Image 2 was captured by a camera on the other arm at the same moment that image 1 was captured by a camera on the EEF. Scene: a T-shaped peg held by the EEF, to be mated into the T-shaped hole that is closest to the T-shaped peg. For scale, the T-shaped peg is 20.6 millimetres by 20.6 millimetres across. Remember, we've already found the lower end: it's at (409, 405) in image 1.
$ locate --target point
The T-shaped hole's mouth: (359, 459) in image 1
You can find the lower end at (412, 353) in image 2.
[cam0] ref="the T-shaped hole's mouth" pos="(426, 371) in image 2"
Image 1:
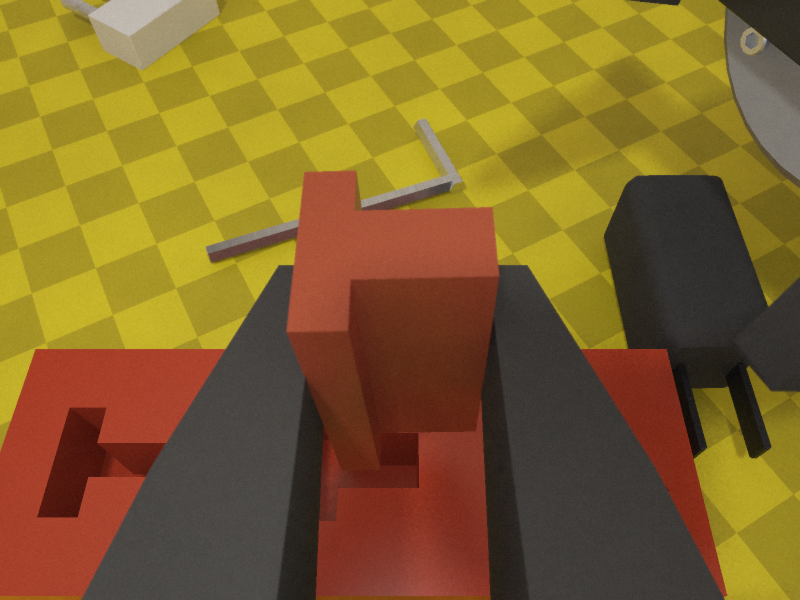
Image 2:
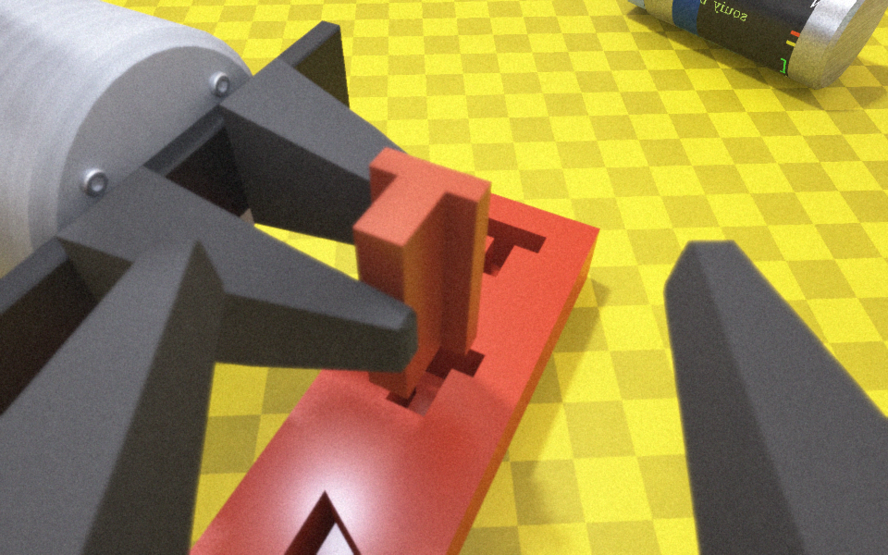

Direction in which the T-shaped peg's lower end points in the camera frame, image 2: [-0.02, 0.68, 0.73]
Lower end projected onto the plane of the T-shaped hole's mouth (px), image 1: (408, 450)
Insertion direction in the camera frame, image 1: [0.00, 0.53, 0.85]
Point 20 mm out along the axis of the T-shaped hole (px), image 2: (424, 322)

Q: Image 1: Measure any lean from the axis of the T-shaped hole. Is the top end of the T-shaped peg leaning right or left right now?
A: Left
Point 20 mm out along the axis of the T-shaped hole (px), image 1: (352, 419)

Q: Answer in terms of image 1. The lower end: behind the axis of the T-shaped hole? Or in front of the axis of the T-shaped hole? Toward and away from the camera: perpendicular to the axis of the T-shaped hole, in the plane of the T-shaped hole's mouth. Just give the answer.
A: Behind

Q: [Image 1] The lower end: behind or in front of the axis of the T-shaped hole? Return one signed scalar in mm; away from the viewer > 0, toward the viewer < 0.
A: 0.9
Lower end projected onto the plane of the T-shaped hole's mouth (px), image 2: (414, 404)
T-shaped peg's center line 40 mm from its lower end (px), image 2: (409, 210)

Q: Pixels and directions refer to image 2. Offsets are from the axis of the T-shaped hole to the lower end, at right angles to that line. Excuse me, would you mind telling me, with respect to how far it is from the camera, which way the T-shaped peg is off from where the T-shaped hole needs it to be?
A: Too near the camera

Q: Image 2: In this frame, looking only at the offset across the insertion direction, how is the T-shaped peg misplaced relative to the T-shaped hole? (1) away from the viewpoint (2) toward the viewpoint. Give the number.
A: 2
